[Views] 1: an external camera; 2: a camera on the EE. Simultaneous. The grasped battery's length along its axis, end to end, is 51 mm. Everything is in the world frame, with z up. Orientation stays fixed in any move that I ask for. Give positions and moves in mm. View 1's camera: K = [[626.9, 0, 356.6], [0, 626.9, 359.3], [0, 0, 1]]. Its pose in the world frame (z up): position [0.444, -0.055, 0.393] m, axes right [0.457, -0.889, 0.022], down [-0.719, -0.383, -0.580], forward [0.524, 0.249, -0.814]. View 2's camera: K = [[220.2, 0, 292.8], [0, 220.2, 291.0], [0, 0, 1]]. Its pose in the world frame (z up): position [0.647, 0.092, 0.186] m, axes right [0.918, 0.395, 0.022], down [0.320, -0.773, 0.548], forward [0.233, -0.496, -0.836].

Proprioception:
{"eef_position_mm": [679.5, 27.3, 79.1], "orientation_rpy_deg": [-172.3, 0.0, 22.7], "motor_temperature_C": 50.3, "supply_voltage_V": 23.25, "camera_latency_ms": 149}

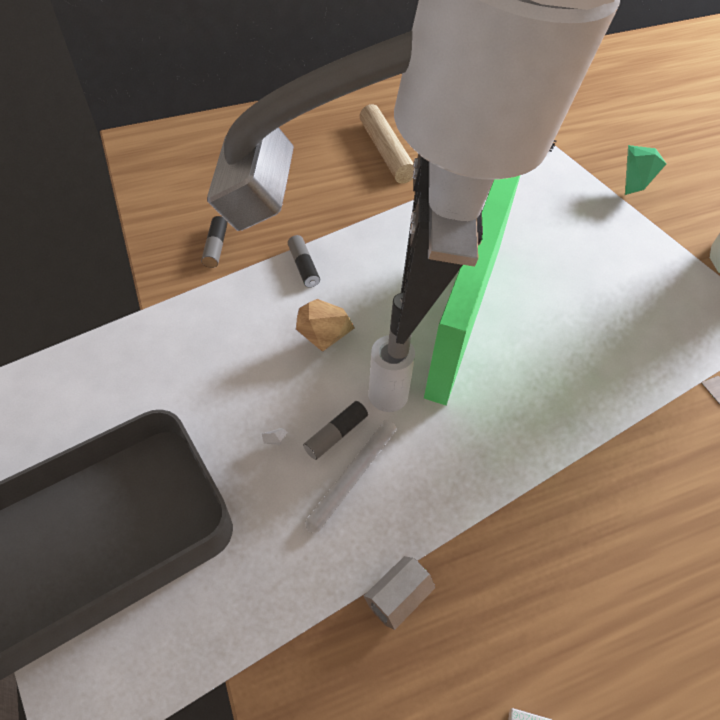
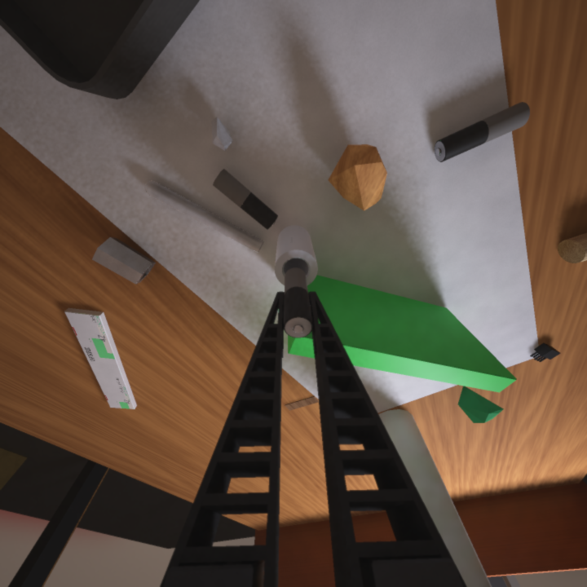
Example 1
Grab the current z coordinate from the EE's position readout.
79.1
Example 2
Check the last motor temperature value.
50.3 C
